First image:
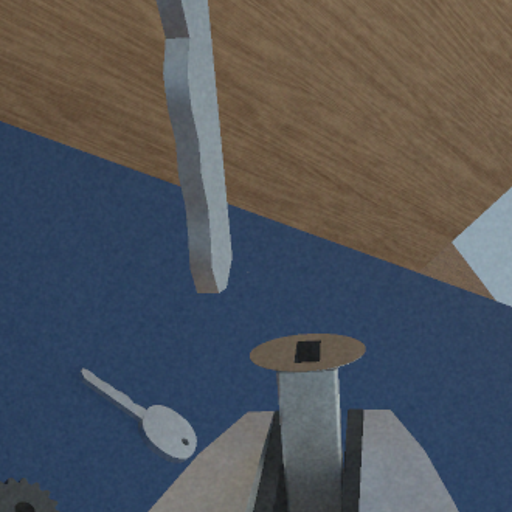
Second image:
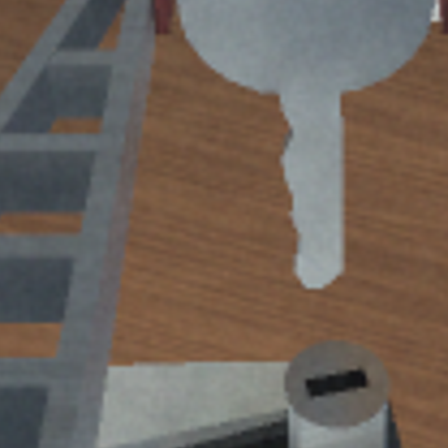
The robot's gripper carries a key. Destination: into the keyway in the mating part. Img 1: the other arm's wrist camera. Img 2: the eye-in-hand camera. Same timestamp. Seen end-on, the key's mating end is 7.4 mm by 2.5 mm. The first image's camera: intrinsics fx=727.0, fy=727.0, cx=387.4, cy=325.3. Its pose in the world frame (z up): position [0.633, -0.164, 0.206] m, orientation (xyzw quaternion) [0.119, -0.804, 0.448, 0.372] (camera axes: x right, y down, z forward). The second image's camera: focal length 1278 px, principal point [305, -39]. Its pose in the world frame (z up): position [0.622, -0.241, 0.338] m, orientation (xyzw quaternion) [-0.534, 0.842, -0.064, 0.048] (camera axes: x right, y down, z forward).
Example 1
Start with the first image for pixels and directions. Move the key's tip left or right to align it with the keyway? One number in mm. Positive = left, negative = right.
-10

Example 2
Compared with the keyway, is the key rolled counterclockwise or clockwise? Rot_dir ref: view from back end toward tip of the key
Clockwise

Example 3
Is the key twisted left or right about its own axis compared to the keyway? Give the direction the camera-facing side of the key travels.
Left
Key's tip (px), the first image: [212, 290]
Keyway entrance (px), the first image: [308, 351]
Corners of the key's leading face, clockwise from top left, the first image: [197, 292], [205, 287], [226, 288], [219, 293]
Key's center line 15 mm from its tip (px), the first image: [197, 152]
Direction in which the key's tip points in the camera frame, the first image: [0.03, 0.95, 0.31]
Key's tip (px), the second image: [313, 280]
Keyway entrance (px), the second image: [336, 383]
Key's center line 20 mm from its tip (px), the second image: [310, 165]
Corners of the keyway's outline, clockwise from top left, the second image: [304, 380], [363, 368], [369, 386], [309, 398]
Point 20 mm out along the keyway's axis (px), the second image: [337, 272]
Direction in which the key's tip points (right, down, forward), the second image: [0.02, 0.83, 0.55]
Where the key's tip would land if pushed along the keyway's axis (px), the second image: [314, 322]
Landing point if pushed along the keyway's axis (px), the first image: [218, 357]

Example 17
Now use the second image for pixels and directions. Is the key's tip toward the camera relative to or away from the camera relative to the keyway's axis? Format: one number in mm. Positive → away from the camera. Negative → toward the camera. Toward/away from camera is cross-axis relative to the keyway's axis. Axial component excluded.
10

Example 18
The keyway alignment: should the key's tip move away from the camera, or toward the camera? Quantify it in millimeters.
10 mm toward

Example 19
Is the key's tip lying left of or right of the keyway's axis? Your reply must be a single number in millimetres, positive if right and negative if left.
-3

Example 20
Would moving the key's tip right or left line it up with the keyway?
Right
